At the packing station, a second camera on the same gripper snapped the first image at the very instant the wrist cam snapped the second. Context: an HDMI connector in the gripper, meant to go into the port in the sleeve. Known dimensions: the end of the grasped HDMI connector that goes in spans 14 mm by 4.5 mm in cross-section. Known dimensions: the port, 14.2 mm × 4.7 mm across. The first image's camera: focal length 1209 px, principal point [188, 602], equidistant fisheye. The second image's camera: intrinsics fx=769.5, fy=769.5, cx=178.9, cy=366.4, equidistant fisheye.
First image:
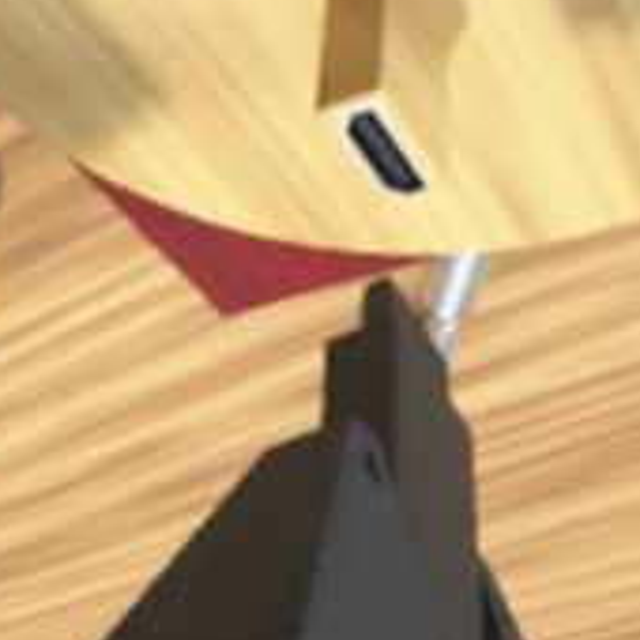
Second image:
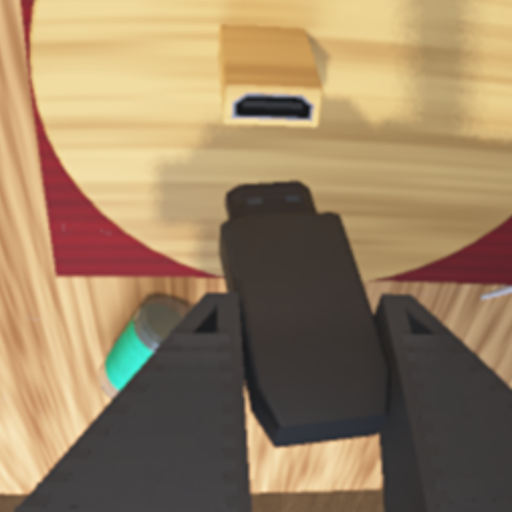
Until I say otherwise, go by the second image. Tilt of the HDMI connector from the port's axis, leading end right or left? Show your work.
Leading end at [267, 190]
30 mm back along its center line: [308, 342]
If it were straight, that would be at [284, 328]
The difference has a component of 21.3 px right
At about 7.22 px/mm, that's 21.3 / 7.22 = 3.0 mm
Its tail end leans asin(3.0 / 30) = 6° that way, so its leading end points left
Final answer: Left

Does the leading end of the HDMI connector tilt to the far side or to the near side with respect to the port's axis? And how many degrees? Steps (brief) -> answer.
If it were straight, the HDMI connector would be seen about 39° from end-on
It's seen about 47° from end-on
Its tail end leans 47 - 39 = 8° to the far side, so its leading end points to the near side
Final answer: 8° to the near side

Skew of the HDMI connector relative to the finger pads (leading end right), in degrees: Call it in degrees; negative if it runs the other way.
-7

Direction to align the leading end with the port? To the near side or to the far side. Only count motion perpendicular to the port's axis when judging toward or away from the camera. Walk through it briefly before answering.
The second image: leading end at [267, 190], port at [273, 106]
The first image: leading end at [400, 326], port at [383, 154]
Let g be the gap along the axis, d the offset away from the second image's camera, and s the offset to the right in the second image
s ≈ -3.3 mm
In the second image it looks 13.4 mm out along the axis: 0.54 g + 0.84 d + 0.02 s = 13.4
In the first image it looks 17.8 mm out along the axis: 0.7 g - 0.48 d - 0.54 s = 17.8
Solving: g = 23.5 mm, d = 0.9 mm
Final answer: Near side

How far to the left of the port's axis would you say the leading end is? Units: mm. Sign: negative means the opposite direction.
3.3

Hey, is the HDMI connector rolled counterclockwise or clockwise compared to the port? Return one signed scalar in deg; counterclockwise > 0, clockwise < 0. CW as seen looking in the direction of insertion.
1
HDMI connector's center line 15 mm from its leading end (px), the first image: [402, 431]
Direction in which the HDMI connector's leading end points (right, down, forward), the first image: [0.11, -0.83, 0.55]
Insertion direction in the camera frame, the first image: [0.13, -0.91, 0.40]
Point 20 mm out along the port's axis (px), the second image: [284, 170]
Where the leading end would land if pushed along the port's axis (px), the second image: [256, 113]
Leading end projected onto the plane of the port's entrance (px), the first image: [407, 167]

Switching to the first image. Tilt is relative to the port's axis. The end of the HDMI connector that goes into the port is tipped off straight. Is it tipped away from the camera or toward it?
away

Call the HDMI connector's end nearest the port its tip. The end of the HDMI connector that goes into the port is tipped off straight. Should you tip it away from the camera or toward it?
toward
